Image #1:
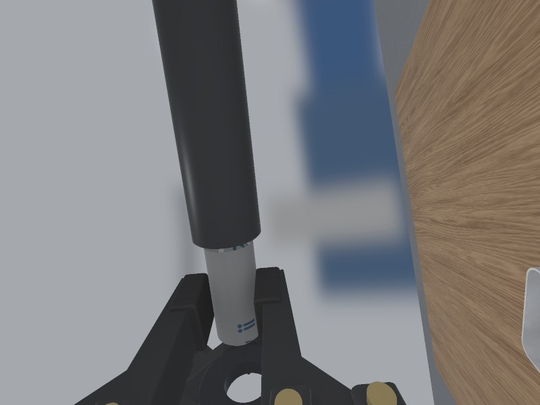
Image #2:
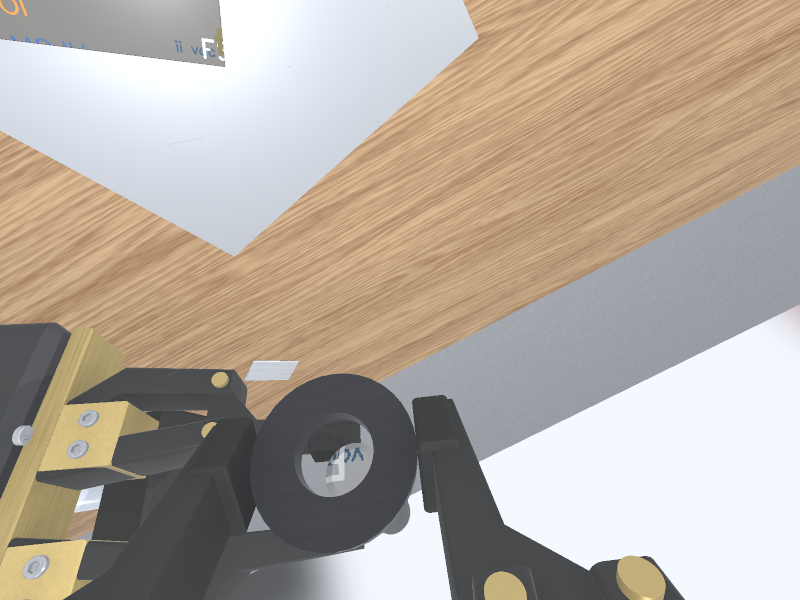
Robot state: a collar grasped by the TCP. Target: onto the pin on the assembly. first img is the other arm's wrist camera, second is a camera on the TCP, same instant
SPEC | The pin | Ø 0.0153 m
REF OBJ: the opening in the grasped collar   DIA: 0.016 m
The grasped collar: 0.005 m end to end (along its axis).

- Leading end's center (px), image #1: (247, 380)
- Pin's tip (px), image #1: (240, 333)
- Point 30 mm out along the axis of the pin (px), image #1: (250, 404)
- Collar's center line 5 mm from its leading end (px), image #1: (248, 391)
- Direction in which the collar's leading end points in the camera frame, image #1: [-0.09, -0.97, -0.21]
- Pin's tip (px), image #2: (353, 472)
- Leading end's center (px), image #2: (338, 457)
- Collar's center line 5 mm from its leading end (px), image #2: (334, 452)
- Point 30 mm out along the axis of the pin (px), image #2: (329, 446)
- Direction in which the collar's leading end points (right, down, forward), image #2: [0.04, 0.55, 0.83]
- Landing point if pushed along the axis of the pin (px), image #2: (352, 472)
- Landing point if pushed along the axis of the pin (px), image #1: (240, 333)
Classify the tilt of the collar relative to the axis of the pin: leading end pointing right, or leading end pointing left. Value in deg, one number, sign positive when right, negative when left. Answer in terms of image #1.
0.1
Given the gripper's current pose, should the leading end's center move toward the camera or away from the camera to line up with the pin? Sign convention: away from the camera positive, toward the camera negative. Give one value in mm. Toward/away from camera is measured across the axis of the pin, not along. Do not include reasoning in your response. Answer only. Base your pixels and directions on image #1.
0
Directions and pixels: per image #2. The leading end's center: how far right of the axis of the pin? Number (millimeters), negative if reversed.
0
